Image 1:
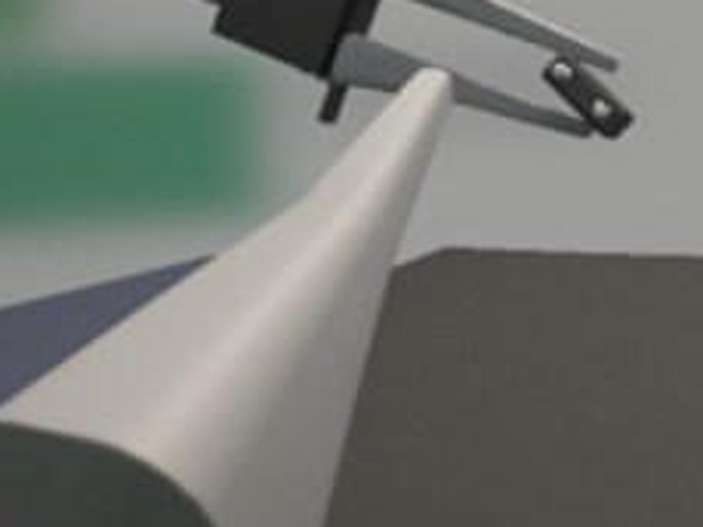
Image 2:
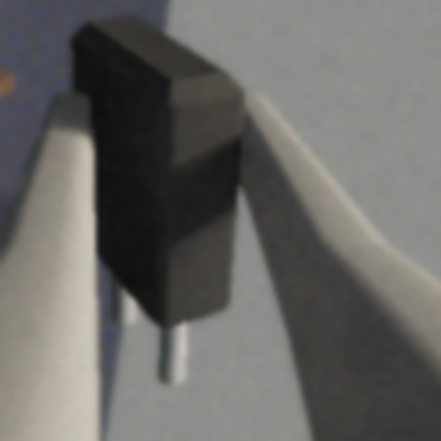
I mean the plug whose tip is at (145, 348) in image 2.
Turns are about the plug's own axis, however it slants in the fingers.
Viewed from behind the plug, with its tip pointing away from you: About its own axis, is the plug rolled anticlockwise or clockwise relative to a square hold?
Anticlockwise

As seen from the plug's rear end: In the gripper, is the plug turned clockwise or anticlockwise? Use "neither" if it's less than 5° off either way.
Anticlockwise
